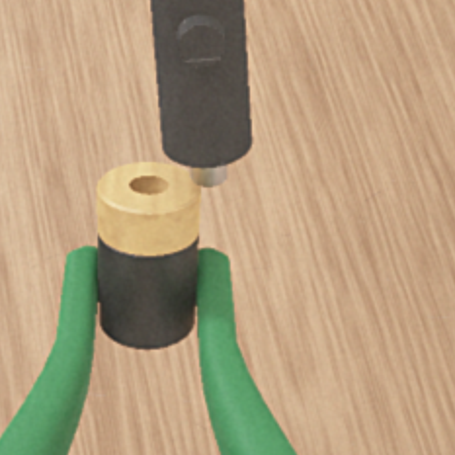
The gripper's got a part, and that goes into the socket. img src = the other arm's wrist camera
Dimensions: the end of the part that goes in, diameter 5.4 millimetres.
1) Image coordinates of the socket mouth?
(149, 184)

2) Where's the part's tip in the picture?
(209, 176)

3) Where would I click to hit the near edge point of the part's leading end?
(209, 187)

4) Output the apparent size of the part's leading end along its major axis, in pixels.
37

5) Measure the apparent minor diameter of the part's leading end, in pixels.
22

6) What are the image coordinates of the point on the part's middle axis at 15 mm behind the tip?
(203, 87)

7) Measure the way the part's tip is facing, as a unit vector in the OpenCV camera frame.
[0.09, 0.84, 0.53]

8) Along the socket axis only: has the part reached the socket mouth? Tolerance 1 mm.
yes

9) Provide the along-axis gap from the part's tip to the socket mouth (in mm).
1

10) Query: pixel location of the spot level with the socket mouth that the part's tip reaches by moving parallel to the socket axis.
(209, 180)

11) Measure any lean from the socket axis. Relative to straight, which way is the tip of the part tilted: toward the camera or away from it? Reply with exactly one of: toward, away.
away

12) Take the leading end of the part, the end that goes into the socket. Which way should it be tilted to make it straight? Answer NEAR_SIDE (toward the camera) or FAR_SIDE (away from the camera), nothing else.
NEAR_SIDE

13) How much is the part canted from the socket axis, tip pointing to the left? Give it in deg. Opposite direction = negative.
-5.9

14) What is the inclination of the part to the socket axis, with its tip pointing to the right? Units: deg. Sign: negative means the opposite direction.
5.9

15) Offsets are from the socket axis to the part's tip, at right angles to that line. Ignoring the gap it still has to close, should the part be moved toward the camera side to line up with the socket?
Yes

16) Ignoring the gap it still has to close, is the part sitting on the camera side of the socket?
No

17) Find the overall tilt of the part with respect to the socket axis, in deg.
9.7
